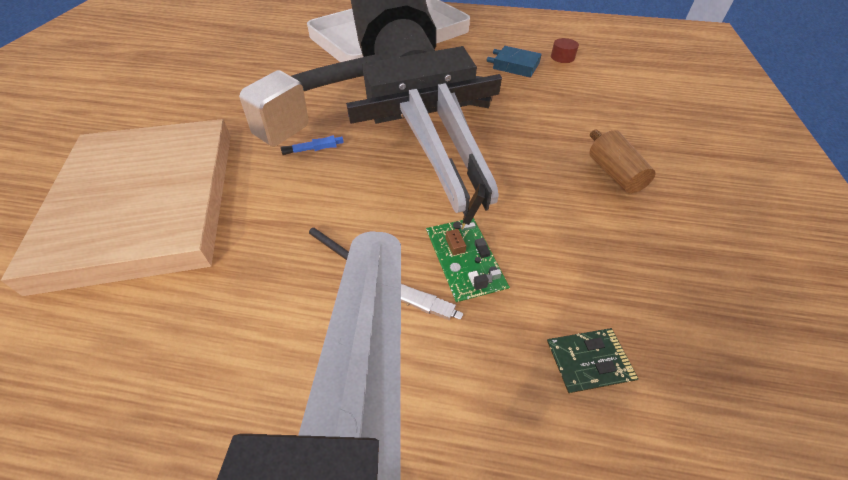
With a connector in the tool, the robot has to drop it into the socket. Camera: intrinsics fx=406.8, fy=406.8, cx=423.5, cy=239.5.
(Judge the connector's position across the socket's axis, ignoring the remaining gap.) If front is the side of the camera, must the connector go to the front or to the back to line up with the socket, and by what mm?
To the back, 2 mm.

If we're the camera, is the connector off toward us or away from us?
toward us

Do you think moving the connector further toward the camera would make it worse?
Yes

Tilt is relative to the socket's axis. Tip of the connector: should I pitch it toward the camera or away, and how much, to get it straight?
Away, 4°

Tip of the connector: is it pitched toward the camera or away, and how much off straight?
Toward, 4°

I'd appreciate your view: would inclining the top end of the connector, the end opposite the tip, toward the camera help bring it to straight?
Yes

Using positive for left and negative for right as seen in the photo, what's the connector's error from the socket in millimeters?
-3 mm

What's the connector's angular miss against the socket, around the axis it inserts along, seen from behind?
29 degrees clockwise

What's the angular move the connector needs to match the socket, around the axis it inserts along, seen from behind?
29 degrees counterclockwise

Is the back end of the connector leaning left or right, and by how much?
Right, 17°

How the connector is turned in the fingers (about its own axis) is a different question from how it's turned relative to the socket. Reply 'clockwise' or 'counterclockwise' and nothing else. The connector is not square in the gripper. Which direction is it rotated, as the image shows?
clockwise

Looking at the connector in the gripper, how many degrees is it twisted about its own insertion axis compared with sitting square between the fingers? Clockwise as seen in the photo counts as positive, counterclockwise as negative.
30°

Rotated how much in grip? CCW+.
-30°
